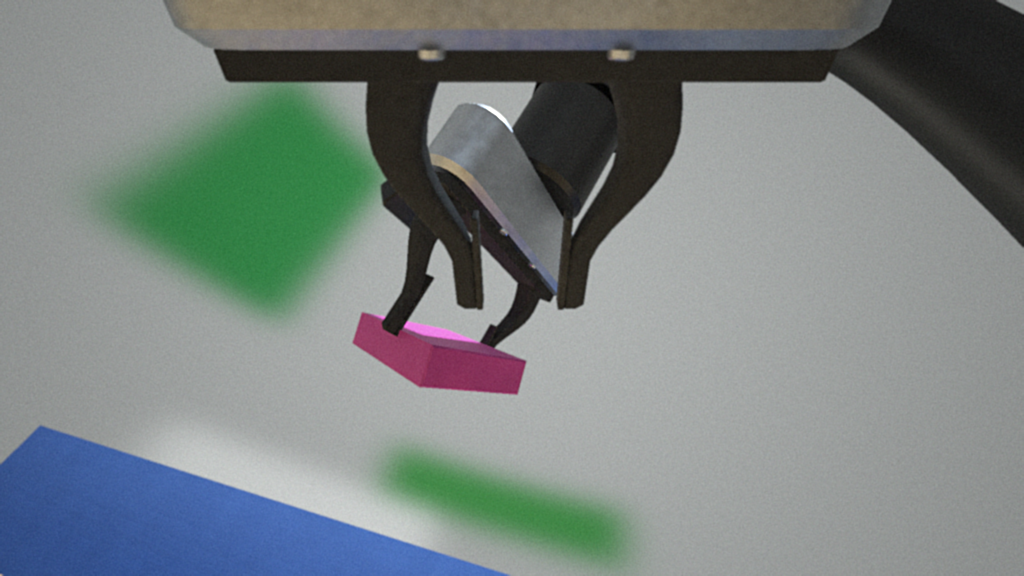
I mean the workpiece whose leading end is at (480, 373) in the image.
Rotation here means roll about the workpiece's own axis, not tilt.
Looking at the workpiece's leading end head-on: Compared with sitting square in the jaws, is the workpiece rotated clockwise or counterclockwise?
counterclockwise

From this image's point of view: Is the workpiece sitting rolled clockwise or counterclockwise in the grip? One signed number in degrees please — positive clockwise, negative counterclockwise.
-15.6

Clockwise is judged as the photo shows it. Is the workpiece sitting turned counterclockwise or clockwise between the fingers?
counterclockwise

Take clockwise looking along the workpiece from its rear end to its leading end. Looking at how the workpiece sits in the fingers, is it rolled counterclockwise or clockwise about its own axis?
clockwise
